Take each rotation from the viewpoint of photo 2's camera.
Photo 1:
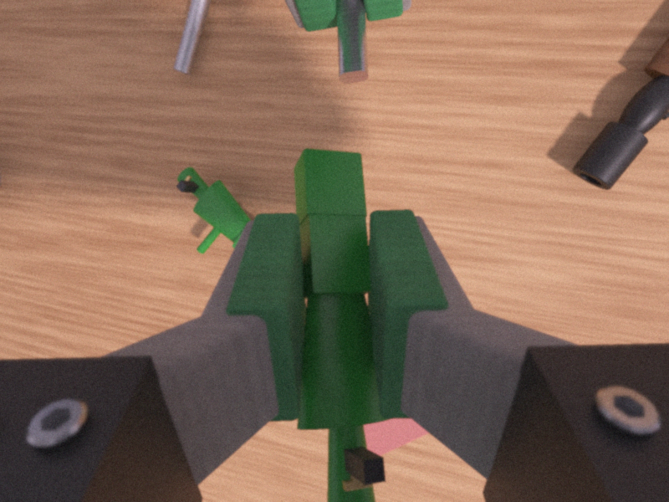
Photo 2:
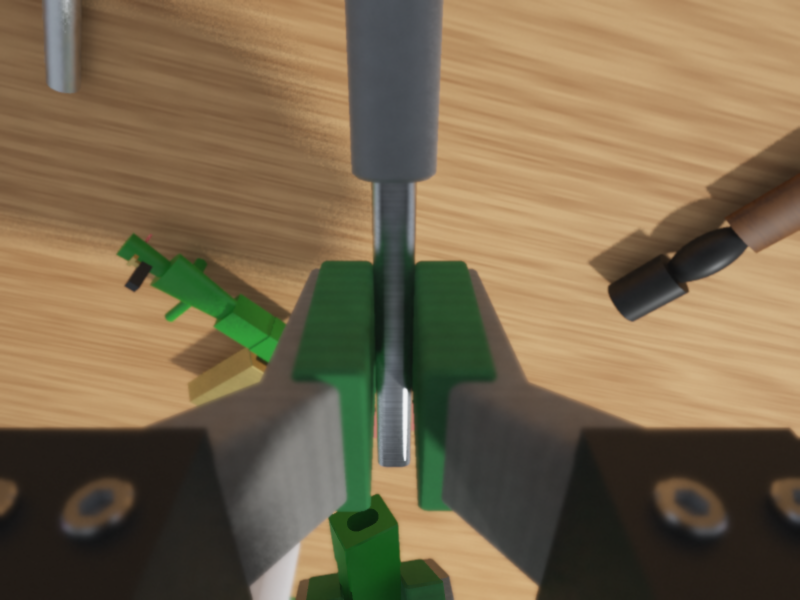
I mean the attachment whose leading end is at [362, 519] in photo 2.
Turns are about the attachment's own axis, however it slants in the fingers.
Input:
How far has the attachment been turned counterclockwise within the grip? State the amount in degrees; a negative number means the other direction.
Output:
18
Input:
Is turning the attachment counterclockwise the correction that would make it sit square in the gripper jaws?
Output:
no
